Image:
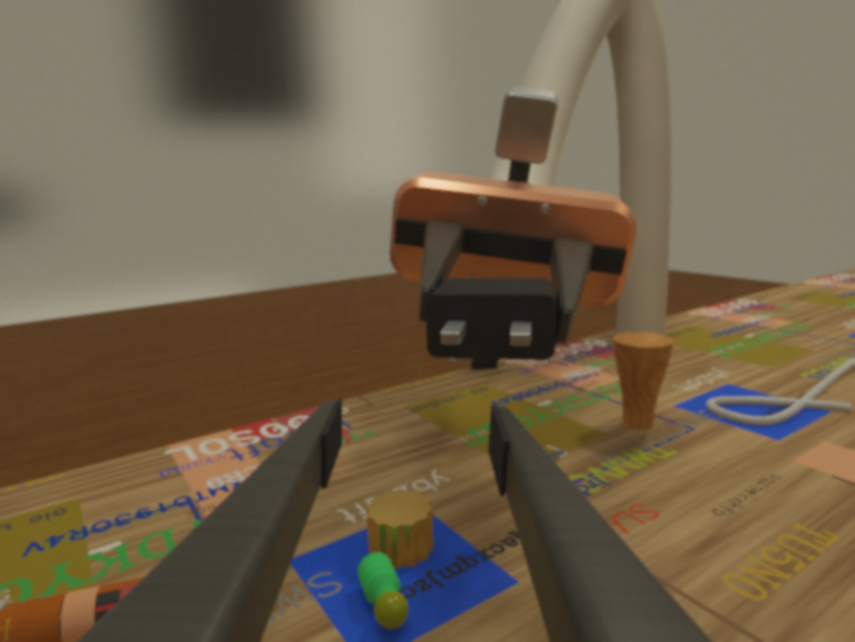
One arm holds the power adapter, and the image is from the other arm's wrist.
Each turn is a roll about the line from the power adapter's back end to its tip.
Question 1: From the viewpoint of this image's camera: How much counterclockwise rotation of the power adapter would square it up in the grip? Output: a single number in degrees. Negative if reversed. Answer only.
-9

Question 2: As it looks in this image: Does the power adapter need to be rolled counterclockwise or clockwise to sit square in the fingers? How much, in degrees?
Clockwise, 9 deg

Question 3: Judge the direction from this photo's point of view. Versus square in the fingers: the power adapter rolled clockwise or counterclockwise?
Counterclockwise

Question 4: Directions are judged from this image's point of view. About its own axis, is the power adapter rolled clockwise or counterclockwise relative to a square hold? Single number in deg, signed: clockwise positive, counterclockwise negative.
-9
